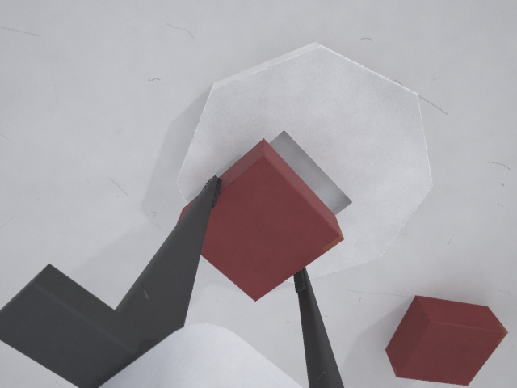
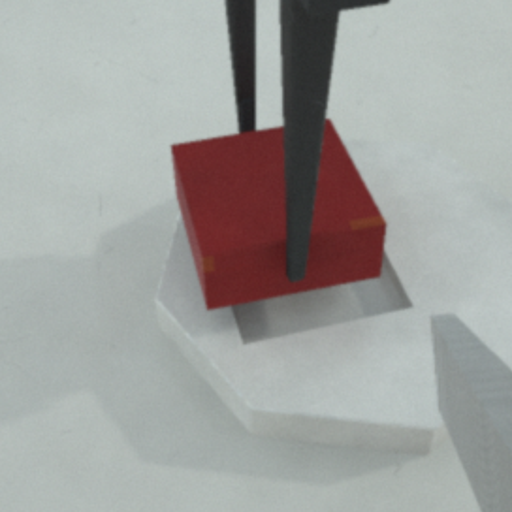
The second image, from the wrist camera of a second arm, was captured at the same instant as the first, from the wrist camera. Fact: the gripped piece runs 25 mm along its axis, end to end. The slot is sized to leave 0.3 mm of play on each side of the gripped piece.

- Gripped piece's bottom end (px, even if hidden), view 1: (259, 211)
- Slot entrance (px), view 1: (279, 201)
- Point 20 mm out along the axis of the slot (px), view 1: (282, 220)
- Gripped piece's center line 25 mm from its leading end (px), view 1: (259, 236)
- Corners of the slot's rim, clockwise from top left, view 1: (205, 200), (284, 129), (352, 202), (275, 260)
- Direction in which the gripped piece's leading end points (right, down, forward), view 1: [0.00, -0.43, 0.90]
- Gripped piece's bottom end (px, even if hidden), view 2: (272, 235)
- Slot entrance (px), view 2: (303, 261)
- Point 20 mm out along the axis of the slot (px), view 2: (304, 221)
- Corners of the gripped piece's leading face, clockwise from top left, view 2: (179, 198), (326, 172), (377, 277), (208, 309)
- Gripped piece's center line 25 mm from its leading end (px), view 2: (271, 180)
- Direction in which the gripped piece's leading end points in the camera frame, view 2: [0.05, 0.72, 0.69]
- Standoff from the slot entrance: 8.6 mm
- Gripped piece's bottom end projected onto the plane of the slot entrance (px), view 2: (272, 252)
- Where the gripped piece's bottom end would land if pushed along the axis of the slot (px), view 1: (258, 203)

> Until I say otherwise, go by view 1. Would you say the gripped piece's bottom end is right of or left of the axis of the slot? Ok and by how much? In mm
Left, 11.7 mm

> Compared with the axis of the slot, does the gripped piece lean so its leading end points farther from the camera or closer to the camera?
Farther

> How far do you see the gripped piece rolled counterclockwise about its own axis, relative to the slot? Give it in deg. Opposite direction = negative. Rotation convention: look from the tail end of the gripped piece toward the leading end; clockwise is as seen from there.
-1
